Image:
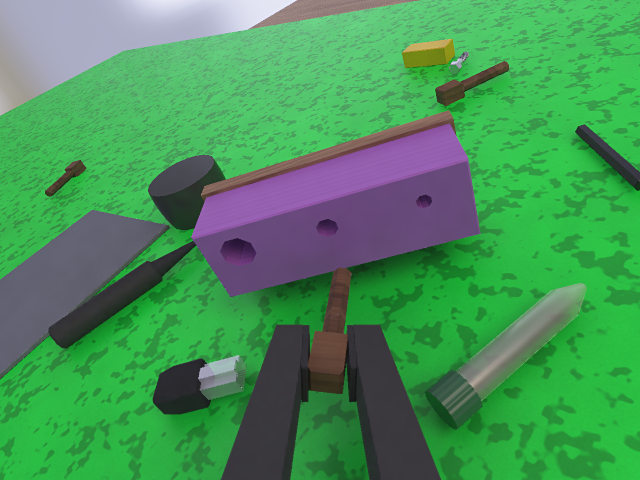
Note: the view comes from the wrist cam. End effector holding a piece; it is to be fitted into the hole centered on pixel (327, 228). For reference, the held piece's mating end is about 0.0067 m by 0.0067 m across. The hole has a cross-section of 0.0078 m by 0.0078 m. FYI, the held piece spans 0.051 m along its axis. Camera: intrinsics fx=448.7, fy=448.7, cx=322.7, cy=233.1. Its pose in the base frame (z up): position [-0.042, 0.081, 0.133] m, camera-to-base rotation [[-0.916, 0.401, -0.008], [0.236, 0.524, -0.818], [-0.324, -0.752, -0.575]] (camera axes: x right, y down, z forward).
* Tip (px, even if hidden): [342, 274]
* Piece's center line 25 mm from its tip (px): [335, 320]
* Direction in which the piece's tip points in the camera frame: [0.13, -0.53, 0.84]
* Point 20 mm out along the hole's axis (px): [327, 263]
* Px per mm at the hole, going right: 2.7
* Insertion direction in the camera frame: [0.00, -0.61, 0.79]
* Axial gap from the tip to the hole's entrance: 8.8 mm
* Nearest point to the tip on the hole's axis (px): [327, 242]
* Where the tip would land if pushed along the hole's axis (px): [341, 259]
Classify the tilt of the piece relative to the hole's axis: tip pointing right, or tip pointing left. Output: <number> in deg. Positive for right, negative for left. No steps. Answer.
7.5
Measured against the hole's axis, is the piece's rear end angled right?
No
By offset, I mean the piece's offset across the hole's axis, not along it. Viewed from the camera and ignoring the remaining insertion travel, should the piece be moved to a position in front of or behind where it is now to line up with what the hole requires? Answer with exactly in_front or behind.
in_front
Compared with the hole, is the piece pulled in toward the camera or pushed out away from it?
Pushed out
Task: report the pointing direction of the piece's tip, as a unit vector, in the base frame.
[-0.34, -0.93, -0.12]
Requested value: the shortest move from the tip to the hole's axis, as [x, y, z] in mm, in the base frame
[0.5, -0.1, 16.4]
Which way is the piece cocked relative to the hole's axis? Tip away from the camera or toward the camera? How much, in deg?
5.2° away
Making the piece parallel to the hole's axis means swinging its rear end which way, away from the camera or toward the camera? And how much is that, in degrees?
5.2° away
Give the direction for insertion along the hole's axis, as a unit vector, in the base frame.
[-0.25, -0.97, 0.00]
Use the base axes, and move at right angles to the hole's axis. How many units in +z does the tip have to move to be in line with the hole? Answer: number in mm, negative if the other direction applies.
16.4
